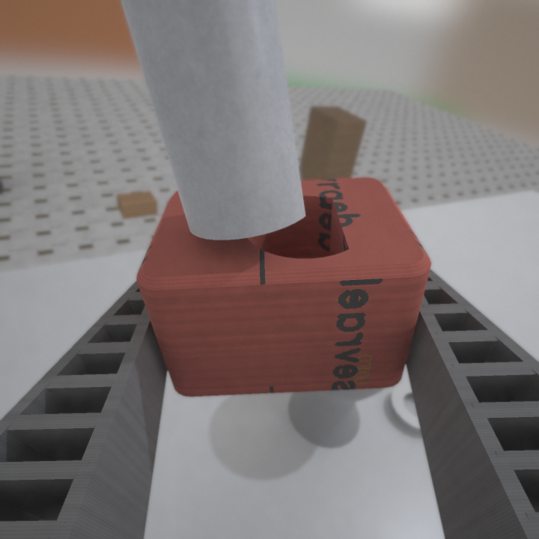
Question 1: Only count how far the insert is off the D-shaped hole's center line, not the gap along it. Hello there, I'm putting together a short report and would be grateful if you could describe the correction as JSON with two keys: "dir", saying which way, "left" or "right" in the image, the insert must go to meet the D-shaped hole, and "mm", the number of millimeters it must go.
{"dir": "right", "mm": 10.3}
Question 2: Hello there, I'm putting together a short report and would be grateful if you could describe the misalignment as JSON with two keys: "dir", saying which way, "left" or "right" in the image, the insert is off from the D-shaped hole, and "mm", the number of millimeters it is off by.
{"dir": "left", "mm": 10.3}
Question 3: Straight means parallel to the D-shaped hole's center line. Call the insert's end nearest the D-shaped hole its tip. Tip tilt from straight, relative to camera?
9° toward the camera.
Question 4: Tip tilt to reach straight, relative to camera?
9° away from the camera.
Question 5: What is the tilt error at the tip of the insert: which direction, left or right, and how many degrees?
Right, 7°
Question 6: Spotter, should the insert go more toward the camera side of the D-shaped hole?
No
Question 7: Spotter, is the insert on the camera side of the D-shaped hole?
Yes
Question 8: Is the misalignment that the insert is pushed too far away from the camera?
No
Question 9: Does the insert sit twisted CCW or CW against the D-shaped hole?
It sits twisted 23° CCW.
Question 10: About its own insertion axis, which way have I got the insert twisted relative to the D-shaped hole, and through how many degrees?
Counterclockwise, through 23 degrees.
